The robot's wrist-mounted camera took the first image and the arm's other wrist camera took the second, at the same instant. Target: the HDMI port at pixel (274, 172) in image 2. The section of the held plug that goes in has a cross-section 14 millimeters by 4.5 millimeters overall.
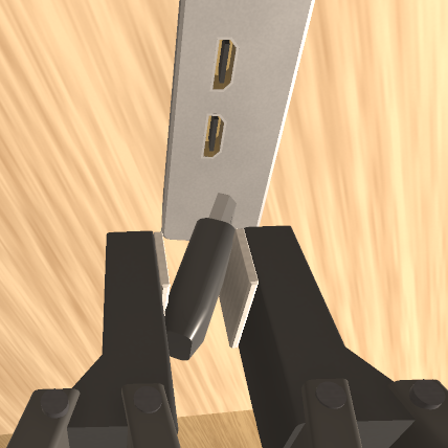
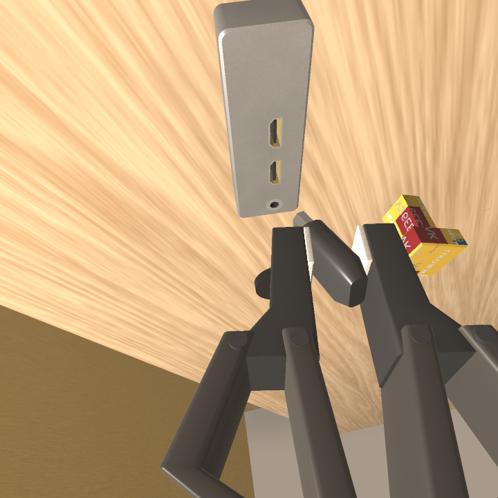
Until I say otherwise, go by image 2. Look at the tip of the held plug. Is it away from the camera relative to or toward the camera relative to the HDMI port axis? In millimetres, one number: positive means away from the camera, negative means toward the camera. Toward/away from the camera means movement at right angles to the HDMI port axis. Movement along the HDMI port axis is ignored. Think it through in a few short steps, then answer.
Image 2: tip at x=298, y=227, HDMI port at x=274, y=172
Image 1: tip at x=224, y=213, HDMI port at x=224, y=65
Let g be the gap along the axis, d the offset away from image 2's camera, and s the offset to the right in image 2
s ≈ 3.4 mm
In image 2 it looks 21.7 mm out along the axis: 0.7 g + 0.72 d - 0.01 s = 21.7
In image 1 it looks 32.9 mm out along the axis: 0.43 g - 0.9 d - 0.03 s = 32.9
Solving: g = 46.1 mm, d = -14.6 mm
Answer: -14.6
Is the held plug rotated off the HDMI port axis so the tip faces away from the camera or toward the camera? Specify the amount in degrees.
Away, 10°
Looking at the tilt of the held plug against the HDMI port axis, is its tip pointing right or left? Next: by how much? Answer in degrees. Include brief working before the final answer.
Tip at x=298, y=227
30 mm back along its center line: x=345, y=278
If it were straight, that would be at x=318, y=298
The difference has a component of 30.5 px right
At about 3.17 px/mm, that's 30.5 / 3.17 = 9.6 mm
Its rear end leans asin(9.6 / 30) = 19° that way, so its tip points left
Answer: Left, 19°
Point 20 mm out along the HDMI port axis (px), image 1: x=228, y=100
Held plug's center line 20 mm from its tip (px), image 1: x=200, y=281
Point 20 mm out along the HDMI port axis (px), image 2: x=282, y=203
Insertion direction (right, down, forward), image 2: [-0.14, -0.81, 0.57]
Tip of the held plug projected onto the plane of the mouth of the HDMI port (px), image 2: x=275, y=147
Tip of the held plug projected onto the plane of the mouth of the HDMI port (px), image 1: x=216, y=114
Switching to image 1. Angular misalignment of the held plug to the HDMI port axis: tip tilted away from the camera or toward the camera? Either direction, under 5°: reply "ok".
Toward
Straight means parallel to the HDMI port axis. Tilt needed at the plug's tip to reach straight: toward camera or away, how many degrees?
Away, 10°
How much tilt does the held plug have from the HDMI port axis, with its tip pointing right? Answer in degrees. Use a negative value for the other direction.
+19
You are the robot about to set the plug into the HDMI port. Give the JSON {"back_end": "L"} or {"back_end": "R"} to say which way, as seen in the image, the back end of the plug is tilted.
{"back_end": "L"}
